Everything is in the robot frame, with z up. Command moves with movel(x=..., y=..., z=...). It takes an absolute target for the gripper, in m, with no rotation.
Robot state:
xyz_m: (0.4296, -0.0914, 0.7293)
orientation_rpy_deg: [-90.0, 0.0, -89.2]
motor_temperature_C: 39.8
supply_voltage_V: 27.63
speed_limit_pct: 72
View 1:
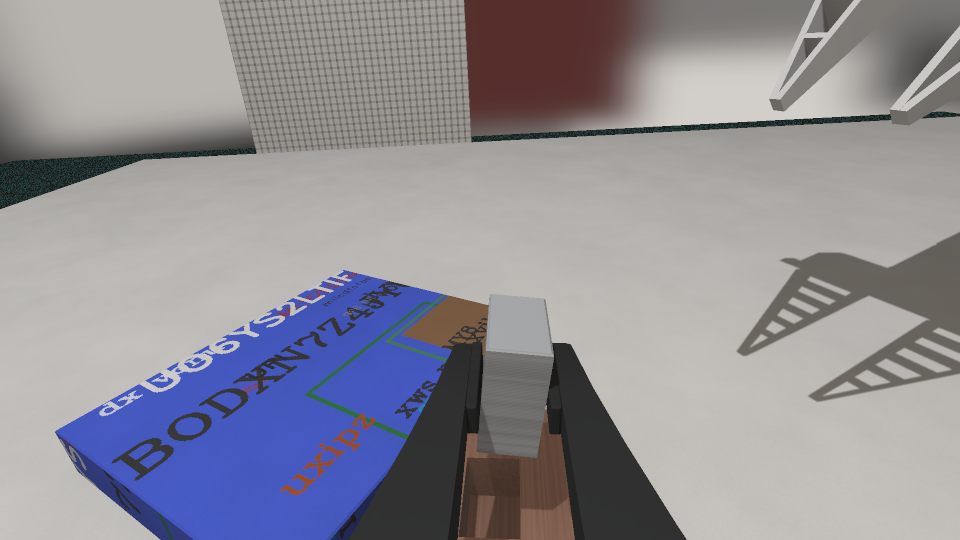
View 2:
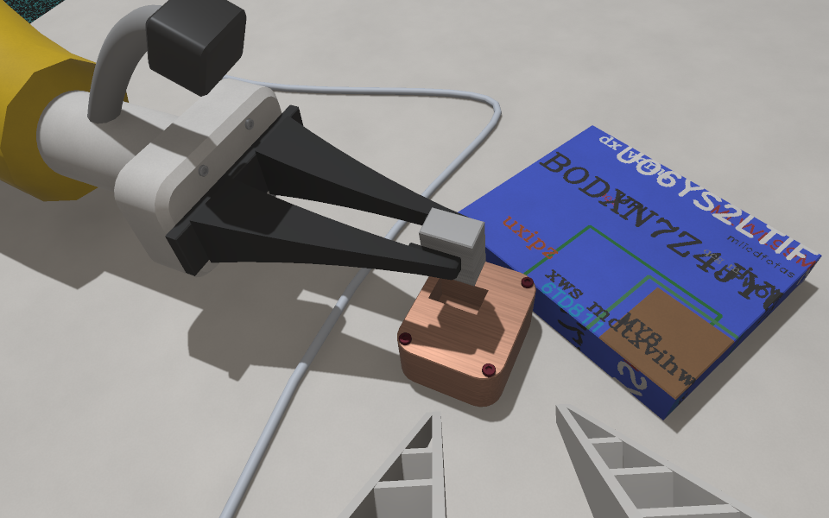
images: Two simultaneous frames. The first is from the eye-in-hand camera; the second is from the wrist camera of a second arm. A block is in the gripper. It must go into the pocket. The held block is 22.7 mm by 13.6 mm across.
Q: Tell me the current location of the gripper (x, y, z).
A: (0.4296, -0.0914, 0.7293)
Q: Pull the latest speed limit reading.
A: 72%
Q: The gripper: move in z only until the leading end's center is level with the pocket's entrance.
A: movel(x=0.4296, y=-0.0914, z=0.7033)
